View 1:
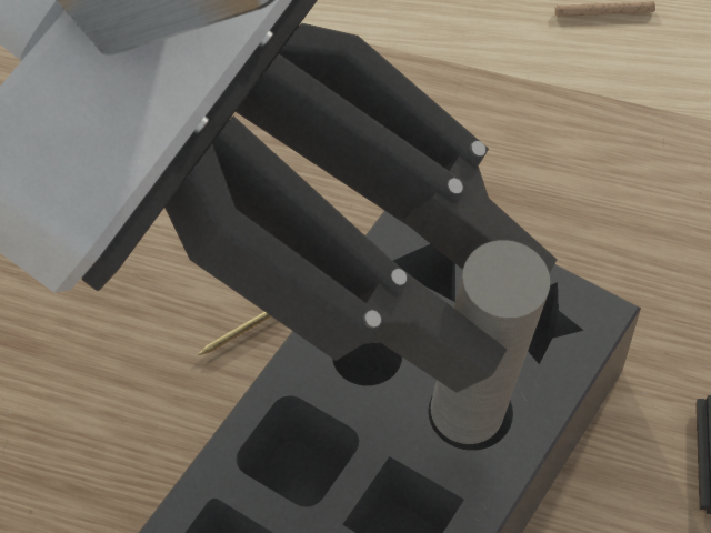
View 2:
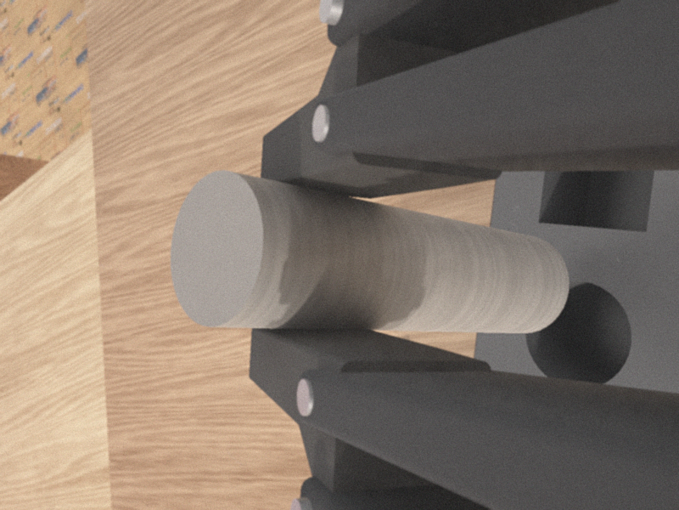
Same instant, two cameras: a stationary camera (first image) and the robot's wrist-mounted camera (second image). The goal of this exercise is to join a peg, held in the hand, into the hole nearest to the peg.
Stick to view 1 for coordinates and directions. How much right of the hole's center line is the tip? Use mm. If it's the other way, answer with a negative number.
-1.2
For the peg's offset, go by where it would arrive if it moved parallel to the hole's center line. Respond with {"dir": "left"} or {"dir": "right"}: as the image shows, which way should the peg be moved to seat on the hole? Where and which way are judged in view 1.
{"dir": "right"}
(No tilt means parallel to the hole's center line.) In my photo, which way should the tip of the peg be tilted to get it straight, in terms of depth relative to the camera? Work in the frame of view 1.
Toward the camera
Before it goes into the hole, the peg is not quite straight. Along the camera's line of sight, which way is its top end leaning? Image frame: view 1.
Toward the camera
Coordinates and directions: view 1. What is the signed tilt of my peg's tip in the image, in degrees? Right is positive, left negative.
-3.9°
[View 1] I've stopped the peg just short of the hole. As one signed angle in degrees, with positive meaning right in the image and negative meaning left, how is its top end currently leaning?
3.9°
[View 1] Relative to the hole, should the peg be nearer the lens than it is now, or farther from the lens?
Farther
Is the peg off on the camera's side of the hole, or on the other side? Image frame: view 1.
the camera's side
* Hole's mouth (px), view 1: [470, 412]
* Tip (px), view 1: [467, 409]
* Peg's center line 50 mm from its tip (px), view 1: [486, 344]
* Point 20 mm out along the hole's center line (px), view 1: [474, 384]
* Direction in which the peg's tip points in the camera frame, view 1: [-0.05, 0.47, 0.88]
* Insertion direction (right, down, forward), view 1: [0.00, 0.54, 0.84]
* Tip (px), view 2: [523, 284]
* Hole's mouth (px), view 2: [575, 334]
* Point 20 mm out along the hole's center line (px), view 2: [545, 337]
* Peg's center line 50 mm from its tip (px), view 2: [392, 269]
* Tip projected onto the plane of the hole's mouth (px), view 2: [566, 285]
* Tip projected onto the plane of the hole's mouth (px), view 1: [462, 446]
